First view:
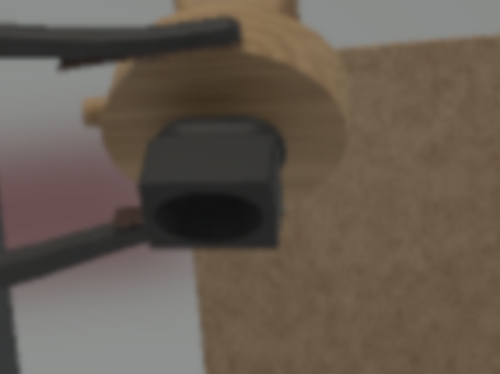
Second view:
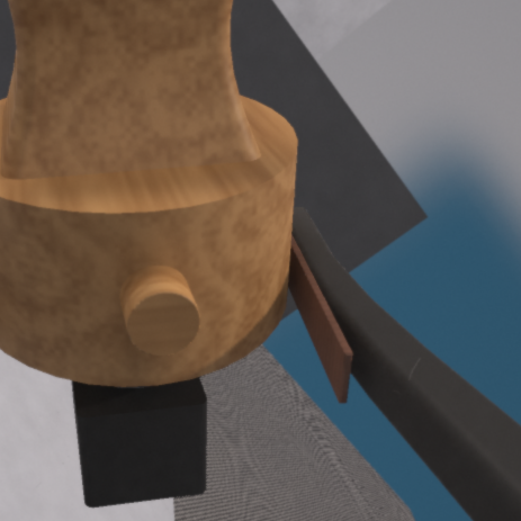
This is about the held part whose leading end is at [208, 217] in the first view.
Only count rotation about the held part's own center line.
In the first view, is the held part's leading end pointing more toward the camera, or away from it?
toward

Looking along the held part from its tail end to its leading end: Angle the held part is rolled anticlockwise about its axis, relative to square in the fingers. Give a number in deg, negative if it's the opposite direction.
6

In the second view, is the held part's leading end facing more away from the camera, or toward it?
away
